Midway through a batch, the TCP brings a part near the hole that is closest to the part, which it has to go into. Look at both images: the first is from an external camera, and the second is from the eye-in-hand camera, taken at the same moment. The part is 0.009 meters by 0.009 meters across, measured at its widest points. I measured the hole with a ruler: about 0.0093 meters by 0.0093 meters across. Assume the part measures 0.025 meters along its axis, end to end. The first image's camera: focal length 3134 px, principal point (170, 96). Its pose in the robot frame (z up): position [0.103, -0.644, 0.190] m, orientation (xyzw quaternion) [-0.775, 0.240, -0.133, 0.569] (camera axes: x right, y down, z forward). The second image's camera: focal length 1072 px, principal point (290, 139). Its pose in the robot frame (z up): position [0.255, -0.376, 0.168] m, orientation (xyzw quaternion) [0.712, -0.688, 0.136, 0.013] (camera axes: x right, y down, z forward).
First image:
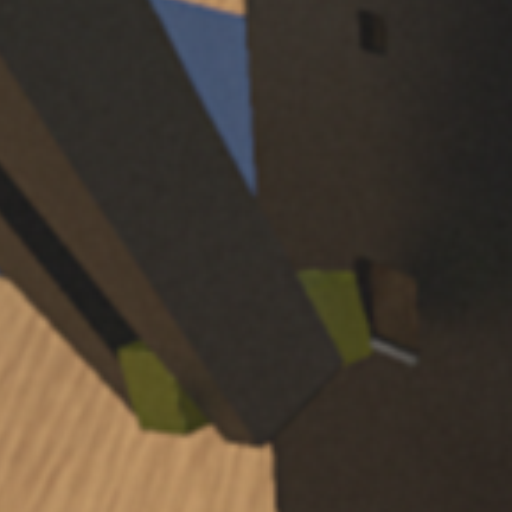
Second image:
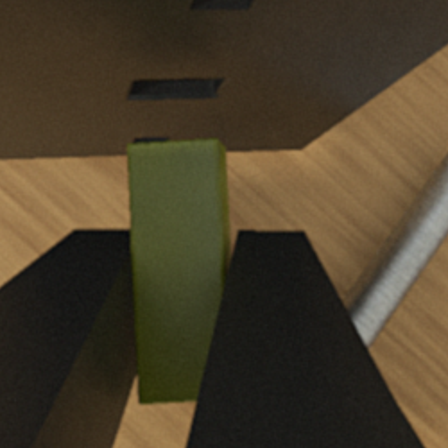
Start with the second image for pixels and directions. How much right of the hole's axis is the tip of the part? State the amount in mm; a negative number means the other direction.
-0.3

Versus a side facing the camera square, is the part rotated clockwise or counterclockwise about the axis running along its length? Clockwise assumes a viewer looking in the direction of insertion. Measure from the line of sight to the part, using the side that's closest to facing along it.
counterclockwise

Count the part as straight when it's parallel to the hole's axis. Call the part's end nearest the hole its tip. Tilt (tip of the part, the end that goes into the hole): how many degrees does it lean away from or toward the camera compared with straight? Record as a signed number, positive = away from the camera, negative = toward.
-3.5°

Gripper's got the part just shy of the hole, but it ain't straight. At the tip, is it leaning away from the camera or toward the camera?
Toward

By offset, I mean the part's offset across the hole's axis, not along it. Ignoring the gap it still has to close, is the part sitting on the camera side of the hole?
Yes

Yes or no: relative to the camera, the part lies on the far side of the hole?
No

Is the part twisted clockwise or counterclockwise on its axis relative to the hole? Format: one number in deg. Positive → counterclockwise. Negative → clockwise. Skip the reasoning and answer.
14.1

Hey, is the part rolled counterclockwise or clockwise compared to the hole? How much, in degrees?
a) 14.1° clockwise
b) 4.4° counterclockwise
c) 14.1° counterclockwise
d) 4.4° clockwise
c
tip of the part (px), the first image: (339, 311)
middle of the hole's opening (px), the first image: (386, 309)
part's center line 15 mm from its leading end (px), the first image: (228, 359)
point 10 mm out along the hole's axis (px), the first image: (313, 335)
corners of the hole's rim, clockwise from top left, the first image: (356, 257), (412, 280), (416, 361), (360, 337)
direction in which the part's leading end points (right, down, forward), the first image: [0.79, -0.30, 0.53]
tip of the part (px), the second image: (177, 144)
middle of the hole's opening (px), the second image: (177, 89)
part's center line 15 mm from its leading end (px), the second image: (185, 293)
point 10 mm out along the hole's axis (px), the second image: (182, 185)
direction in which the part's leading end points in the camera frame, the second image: [-0.06, -0.99, 0.10]
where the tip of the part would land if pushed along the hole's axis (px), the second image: (174, 86)
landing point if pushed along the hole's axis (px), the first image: (382, 295)

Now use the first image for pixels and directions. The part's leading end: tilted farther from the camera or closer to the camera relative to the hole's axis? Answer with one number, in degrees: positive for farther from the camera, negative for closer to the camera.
-1.3

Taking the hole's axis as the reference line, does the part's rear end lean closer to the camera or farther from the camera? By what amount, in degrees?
1.3° farther
